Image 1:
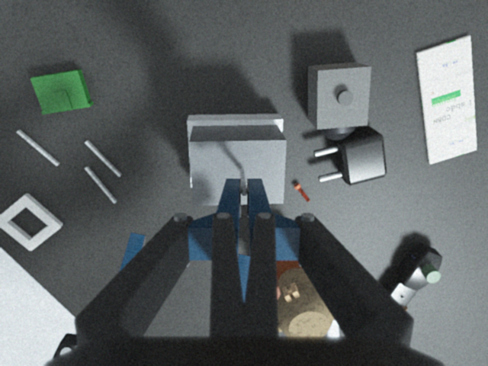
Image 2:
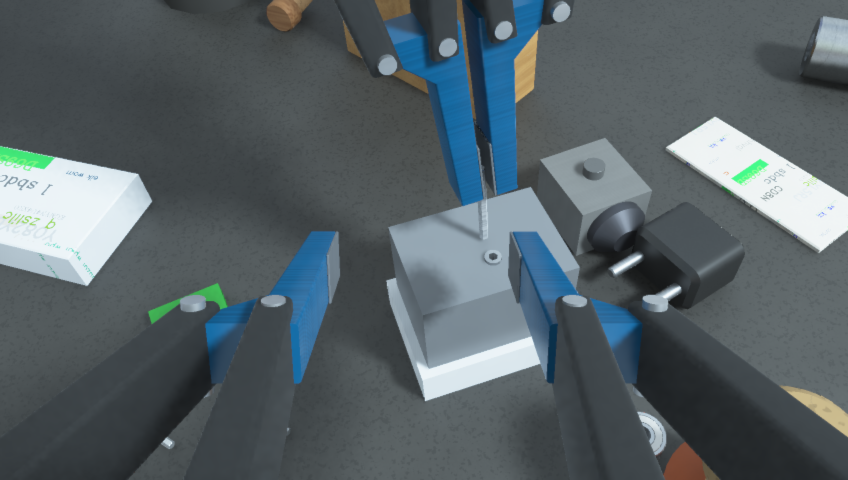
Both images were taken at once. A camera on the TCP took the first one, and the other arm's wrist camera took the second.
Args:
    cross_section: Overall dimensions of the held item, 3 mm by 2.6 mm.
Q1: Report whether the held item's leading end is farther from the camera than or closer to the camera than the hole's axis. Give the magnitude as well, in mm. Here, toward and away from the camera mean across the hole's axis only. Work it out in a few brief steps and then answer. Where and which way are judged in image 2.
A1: Image 2: tip at (483, 236), hole at (493, 256)
Image 1: tip at (242, 170), hole at (241, 184)
Let g be the gap along the axis, d the offset away from image 2's camera, and s the offset to the right in image 2
s ≈ -3.1 mm
In image 2 it looks 6.4 mm out along the axis: 0.63 g + 0.78 d + 0.01 s = 6.4
In image 1 it looks -7.8 mm out along the axis: 0.41 g - 0.79 d + 0.46 s = -7.8
Solving: g = 0.1 mm, d = 8.1 mm
So: 8.1 mm farther

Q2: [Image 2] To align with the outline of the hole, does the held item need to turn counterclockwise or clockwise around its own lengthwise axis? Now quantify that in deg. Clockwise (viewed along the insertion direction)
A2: Unclear from this view: somewhere between 26° clockwise and 6° counterclockwise. I'd look again from closer, or from another side.

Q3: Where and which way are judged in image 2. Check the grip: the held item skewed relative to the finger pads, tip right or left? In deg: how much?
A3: 2° left

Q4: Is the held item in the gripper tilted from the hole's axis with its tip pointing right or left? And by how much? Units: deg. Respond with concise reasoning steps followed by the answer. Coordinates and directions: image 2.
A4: Tip at (483, 236)
10 mm back along its center line: (482, 216)
If it were straight, that would be at (484, 216)
The difference has a component of 1.2 px left
At about 3.14 px/mm, that's 1.2 / 3.14 = 0.4 mm
Its back end leans asin(0.4 / 10) = 2° that way, so its tip points right
So: 2° right

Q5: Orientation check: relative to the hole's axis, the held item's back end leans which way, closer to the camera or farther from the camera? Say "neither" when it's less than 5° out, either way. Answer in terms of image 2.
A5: neither
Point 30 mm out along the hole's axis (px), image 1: (245, 209)
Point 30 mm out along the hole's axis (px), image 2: (494, 191)
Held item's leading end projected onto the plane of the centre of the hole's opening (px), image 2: (483, 237)
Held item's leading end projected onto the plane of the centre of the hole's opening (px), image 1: (242, 170)
